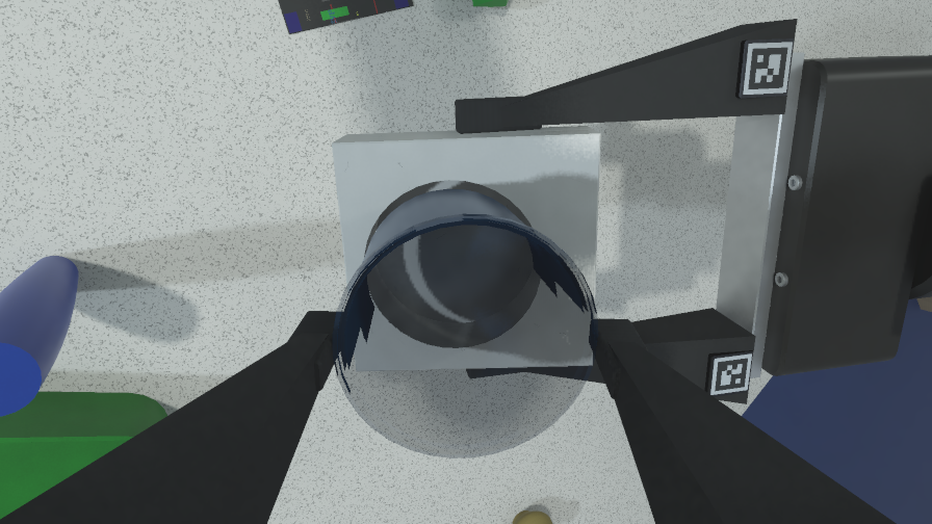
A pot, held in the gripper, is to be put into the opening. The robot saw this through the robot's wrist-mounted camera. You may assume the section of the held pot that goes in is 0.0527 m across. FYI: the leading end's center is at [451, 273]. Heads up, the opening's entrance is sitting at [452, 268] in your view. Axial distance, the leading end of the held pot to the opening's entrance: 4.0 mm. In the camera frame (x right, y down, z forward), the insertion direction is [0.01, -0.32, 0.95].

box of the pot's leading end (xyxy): [364, 189, 535, 351]
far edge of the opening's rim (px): [443, 347]
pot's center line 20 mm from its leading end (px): [457, 298]
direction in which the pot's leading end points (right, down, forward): [-0.10, -0.32, 0.94]
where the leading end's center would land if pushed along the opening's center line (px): [451, 269]

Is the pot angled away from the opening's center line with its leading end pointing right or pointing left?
left
